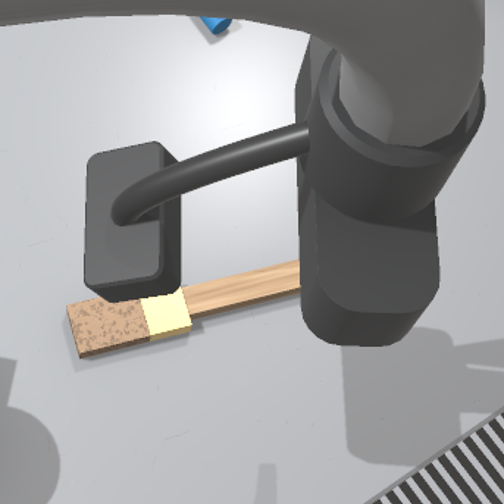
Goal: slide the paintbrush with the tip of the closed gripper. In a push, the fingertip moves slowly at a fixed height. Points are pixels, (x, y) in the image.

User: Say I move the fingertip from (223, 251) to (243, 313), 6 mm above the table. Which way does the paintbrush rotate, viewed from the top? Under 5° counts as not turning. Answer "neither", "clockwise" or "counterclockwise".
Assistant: clockwise

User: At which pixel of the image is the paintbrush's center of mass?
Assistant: (179, 305)
